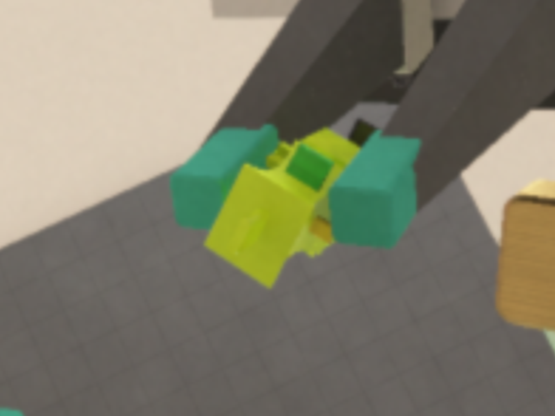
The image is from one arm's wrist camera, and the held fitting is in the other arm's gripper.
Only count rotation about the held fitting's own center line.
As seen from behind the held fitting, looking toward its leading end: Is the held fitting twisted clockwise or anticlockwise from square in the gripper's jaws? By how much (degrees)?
anticlockwise, 28°

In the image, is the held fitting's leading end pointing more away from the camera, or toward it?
toward

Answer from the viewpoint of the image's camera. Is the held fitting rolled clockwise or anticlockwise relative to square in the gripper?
clockwise

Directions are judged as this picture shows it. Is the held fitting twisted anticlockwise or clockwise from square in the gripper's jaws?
clockwise
